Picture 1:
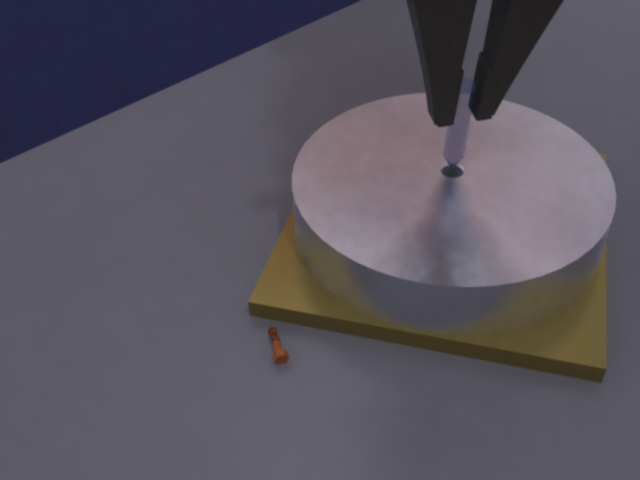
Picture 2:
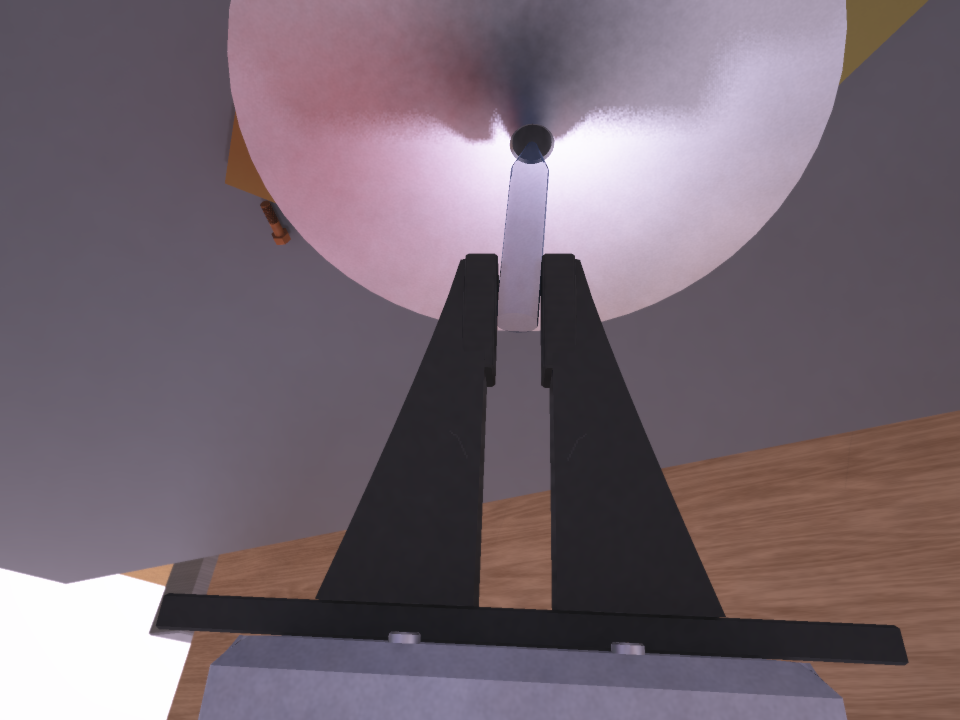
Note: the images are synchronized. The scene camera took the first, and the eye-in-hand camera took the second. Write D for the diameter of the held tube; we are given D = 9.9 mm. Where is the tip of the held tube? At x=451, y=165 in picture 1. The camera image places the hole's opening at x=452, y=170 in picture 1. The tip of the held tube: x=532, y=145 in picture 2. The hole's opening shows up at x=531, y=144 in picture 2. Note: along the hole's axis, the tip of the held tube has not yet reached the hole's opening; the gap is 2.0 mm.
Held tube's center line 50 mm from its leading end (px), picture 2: x=517, y=311

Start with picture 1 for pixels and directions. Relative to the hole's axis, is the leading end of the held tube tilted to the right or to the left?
Left

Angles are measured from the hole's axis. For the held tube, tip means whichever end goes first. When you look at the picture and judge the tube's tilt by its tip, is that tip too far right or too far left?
The tip is too far left.

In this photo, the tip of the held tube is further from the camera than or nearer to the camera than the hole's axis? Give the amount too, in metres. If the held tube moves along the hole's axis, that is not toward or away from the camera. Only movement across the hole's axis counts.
Further, 0.0010 m

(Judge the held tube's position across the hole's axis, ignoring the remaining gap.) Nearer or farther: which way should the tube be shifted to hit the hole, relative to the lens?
Nearer
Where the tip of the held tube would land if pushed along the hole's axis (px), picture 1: x=451, y=169
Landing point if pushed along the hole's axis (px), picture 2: x=532, y=140
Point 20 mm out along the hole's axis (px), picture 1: x=455, y=136
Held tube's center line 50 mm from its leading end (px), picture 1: x=463, y=90
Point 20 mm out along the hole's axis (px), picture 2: x=532, y=191
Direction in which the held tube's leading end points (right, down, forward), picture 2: [0.10, -0.92, 0.39]

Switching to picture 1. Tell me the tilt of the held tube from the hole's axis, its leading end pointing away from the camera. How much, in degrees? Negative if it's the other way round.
13.3
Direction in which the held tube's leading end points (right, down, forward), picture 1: [0.04, 0.57, 0.82]
